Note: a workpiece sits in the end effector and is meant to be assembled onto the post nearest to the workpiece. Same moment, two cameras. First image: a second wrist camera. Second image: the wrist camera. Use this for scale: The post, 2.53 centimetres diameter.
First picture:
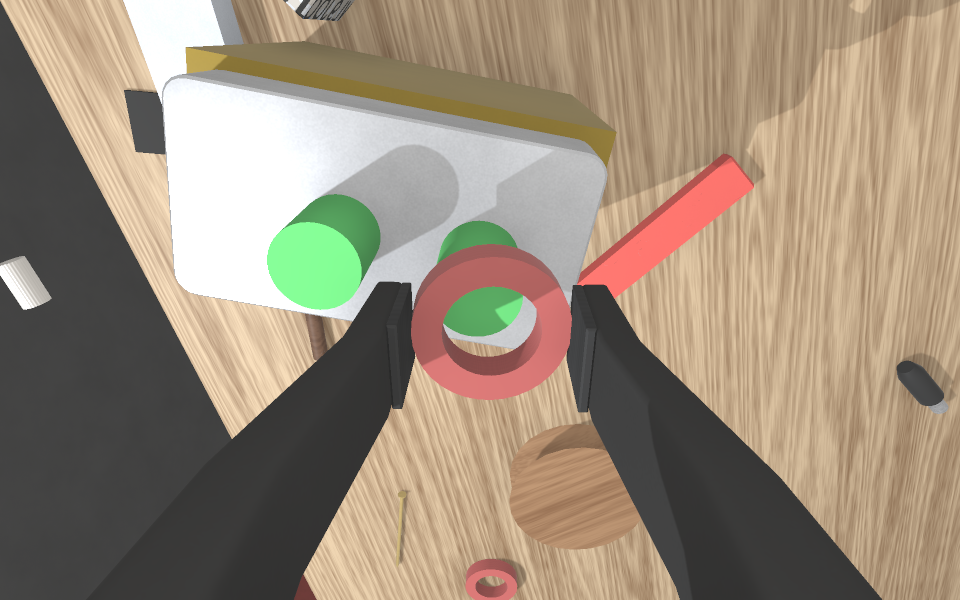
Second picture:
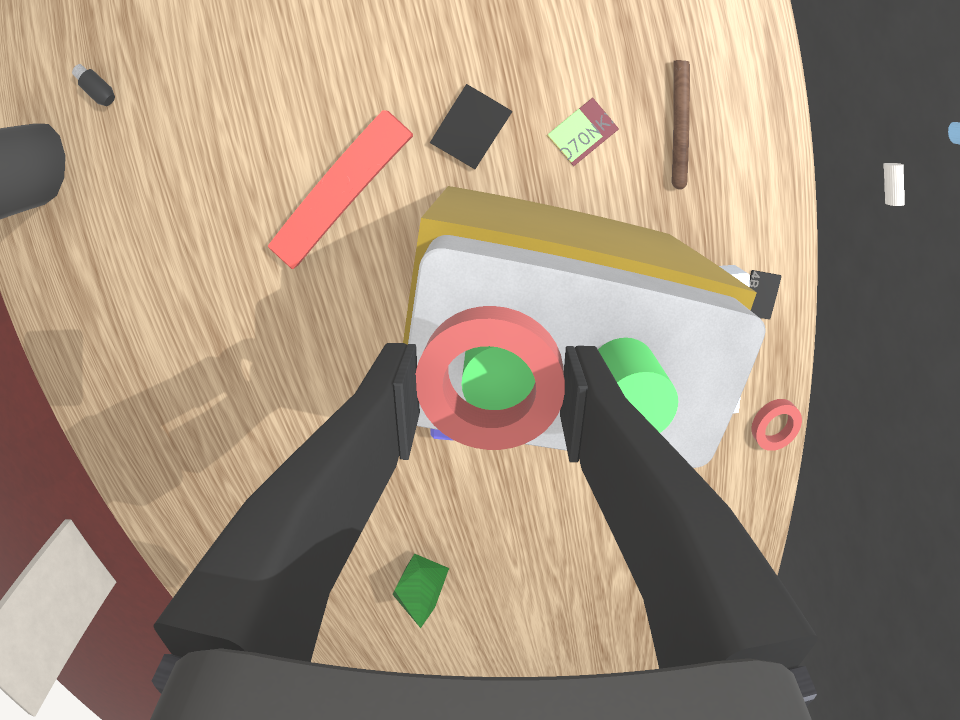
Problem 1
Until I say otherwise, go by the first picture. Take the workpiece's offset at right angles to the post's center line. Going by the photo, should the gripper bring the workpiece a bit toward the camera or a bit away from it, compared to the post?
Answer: A bit toward the camera, 4.8 mm.
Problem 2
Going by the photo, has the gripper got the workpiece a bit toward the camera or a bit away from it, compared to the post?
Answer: A bit away from the camera, 4.8 mm.
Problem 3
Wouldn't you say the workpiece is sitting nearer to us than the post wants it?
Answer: No
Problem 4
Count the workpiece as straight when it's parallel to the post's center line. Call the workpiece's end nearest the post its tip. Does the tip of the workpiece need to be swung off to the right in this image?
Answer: Yes.
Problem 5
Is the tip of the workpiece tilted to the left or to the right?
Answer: The tip is tilted to the left.
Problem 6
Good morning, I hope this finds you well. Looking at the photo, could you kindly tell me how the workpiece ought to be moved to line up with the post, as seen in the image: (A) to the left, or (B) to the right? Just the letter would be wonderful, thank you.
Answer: A
